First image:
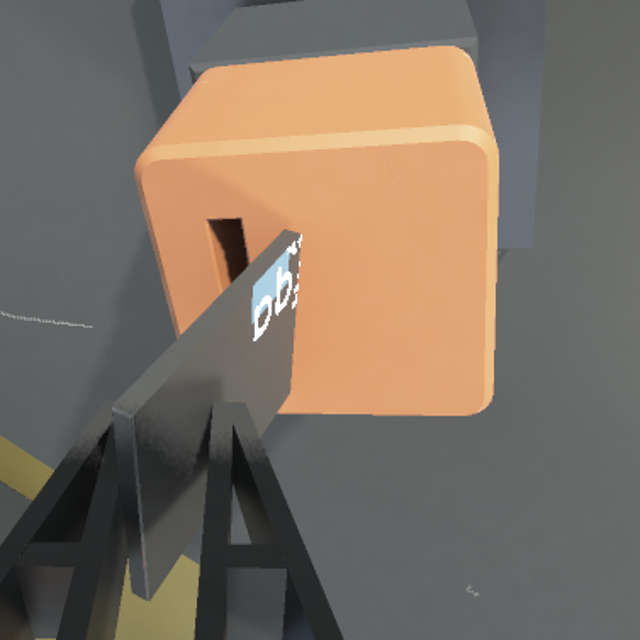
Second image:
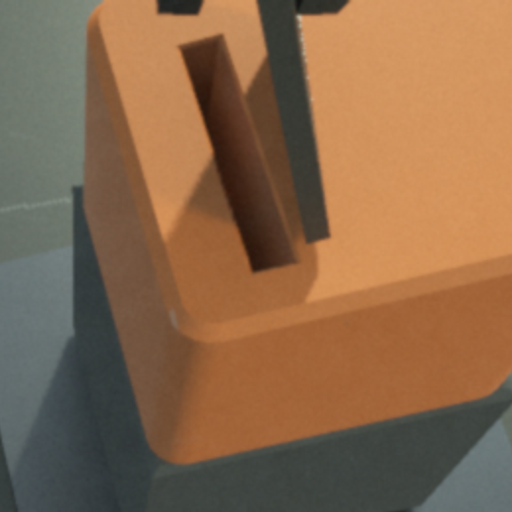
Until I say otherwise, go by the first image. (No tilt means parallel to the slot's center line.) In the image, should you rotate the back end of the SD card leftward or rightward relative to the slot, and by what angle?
Rightward, 17°
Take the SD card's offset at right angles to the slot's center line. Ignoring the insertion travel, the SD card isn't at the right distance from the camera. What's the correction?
Move it farther from the camera.
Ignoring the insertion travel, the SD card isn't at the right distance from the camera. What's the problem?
It's too close to the camera.
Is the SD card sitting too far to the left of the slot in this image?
No
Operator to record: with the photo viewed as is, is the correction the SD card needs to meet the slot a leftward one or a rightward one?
Leftward
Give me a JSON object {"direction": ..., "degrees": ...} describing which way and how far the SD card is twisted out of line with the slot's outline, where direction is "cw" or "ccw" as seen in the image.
{"direction": "cw", "degrees": 10}
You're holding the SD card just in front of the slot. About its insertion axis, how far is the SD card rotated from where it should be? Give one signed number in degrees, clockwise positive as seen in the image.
+10°
